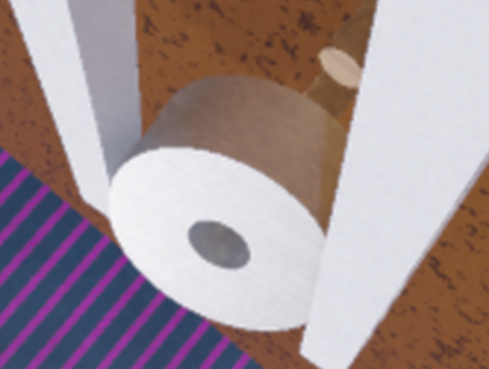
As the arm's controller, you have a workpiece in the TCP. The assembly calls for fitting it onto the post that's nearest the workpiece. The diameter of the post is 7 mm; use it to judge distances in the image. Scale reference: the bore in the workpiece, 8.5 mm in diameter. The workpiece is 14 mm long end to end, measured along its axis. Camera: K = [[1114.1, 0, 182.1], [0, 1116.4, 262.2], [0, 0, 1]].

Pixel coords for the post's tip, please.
(341, 68)

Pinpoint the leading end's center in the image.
(263, 169)

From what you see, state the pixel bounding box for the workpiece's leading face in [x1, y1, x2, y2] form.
[158, 73, 374, 253]

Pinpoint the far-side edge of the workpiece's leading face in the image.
(220, 227)

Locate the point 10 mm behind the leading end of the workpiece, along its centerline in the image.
(233, 220)

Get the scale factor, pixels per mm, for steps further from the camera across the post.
3.8

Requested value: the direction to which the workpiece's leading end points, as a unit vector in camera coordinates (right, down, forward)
[0.42, -0.69, 0.59]

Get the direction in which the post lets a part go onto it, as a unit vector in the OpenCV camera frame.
[0.61, -0.74, 0.29]

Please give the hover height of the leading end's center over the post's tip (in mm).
17.3 mm

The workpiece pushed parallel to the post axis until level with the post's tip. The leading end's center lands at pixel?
(338, 78)

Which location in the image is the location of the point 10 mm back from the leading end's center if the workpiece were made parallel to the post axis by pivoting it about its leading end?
(217, 225)

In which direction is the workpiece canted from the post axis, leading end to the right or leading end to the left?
Left

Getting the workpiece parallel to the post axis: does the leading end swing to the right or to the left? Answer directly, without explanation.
Right

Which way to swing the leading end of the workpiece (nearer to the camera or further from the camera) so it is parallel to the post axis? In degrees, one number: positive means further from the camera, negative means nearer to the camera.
-19

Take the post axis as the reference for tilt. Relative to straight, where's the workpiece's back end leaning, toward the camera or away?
It's leaning toward the camera.

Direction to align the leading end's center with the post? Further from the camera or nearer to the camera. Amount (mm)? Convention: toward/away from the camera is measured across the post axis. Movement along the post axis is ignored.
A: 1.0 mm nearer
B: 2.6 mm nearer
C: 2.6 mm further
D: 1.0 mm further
B

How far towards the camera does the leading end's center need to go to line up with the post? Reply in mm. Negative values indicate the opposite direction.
+2.6
